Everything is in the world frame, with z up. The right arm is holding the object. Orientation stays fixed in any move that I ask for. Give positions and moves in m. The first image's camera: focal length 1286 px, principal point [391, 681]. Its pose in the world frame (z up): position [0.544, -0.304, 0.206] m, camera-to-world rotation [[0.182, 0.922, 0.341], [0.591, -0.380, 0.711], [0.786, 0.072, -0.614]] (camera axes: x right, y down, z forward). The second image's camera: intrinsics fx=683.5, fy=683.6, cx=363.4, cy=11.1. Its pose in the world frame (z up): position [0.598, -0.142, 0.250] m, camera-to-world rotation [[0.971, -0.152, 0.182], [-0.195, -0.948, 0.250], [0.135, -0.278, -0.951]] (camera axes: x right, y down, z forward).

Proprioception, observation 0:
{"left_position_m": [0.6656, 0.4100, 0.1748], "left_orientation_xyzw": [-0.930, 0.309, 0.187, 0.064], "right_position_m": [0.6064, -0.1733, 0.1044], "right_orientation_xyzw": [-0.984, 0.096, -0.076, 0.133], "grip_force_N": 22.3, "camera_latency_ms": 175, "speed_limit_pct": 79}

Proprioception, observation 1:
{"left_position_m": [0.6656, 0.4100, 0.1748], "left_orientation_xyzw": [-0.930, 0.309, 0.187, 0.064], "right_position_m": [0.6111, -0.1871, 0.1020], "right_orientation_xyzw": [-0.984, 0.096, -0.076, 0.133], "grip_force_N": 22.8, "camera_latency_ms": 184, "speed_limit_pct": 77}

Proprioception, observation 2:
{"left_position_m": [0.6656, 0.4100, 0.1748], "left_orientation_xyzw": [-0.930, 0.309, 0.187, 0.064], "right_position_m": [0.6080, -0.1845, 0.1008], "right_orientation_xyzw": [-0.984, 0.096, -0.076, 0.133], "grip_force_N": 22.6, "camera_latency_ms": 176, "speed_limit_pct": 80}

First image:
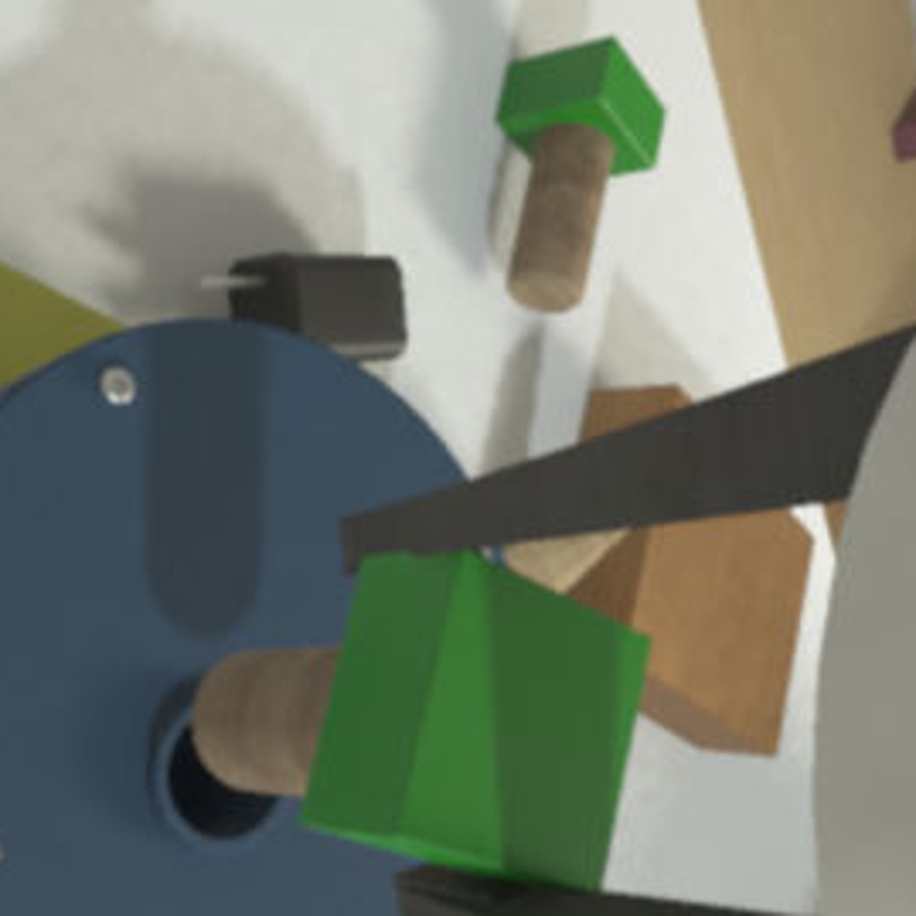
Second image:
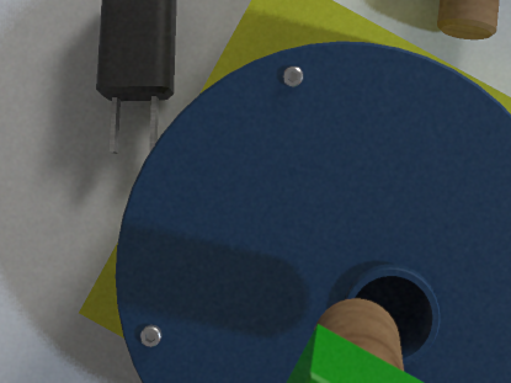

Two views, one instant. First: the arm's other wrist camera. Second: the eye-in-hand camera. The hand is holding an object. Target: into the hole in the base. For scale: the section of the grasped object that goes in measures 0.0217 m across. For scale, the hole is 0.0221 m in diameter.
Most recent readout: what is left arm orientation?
[-0.930, 0.309, 0.187, 0.064]
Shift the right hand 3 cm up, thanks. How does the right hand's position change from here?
[0.0000, 0.0000, 0.0300]
